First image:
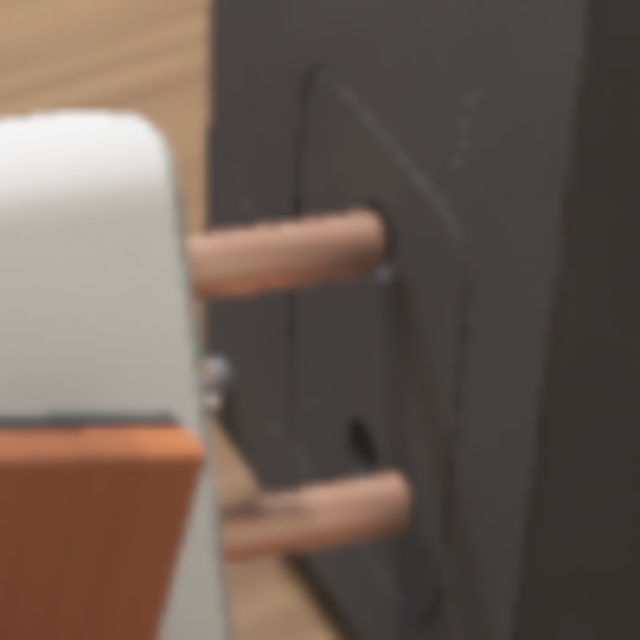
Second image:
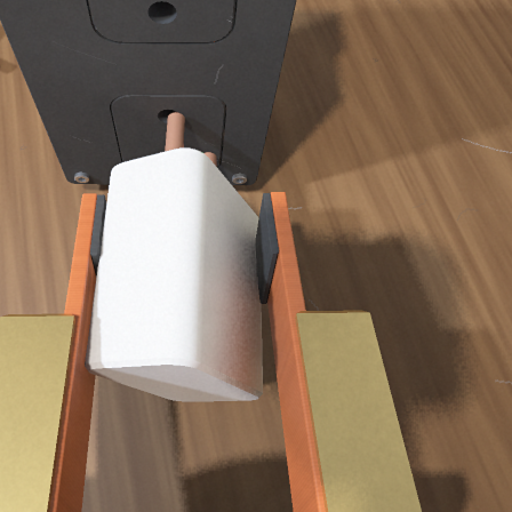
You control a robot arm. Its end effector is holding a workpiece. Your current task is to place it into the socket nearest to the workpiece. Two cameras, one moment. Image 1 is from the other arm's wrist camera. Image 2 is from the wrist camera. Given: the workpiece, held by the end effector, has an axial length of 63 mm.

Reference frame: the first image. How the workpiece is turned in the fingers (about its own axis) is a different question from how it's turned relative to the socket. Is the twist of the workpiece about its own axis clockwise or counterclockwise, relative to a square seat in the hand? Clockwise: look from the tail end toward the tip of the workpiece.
counterclockwise
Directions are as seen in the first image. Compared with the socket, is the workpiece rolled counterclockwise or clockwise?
counterclockwise
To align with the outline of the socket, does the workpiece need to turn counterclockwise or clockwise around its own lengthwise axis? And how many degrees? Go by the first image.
26.9 degrees clockwise
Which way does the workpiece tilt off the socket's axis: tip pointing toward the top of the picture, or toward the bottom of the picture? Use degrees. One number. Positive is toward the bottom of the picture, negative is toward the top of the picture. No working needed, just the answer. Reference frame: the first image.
2.2
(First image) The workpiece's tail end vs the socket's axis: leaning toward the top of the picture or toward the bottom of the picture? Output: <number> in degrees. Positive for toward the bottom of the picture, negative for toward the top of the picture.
-2.2
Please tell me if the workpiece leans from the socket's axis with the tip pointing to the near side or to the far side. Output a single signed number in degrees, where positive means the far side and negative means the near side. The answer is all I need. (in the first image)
-0.9
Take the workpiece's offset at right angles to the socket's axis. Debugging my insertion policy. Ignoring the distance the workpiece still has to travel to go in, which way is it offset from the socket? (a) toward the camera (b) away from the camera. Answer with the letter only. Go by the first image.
a
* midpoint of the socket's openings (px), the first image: (370, 350)
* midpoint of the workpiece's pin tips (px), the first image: (392, 374)
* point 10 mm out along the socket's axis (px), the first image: (246, 374)
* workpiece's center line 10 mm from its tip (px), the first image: (263, 395)
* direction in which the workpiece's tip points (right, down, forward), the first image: [0.91, -0.20, 0.35]
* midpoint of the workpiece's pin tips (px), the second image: (193, 137)
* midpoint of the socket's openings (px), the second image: (169, 137)
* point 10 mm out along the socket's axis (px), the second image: (168, 169)
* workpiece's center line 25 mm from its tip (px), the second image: (189, 221)
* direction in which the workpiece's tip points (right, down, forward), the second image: [0.05, -0.87, 0.49]
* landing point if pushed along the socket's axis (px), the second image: (193, 133)
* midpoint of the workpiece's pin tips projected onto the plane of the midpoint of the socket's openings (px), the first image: (408, 371)
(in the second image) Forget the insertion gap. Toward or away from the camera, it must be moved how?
Away from the camera
